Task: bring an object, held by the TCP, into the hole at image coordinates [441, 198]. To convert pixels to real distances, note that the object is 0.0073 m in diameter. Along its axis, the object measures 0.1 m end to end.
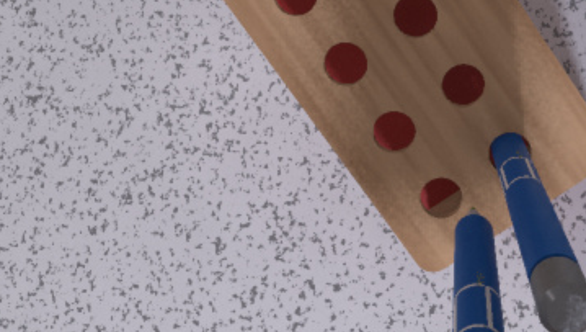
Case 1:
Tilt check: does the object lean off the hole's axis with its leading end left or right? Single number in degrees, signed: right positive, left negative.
2
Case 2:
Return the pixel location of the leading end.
(472, 208)
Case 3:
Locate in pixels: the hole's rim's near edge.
(439, 177)
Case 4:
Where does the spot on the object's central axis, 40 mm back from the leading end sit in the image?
(476, 297)
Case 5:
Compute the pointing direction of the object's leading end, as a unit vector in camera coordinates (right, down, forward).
[0.05, -0.19, 0.98]
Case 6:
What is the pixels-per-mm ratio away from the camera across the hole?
4.4
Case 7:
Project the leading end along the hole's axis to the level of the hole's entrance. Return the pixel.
(470, 194)
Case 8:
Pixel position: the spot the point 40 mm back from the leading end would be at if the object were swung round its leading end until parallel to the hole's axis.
(486, 298)
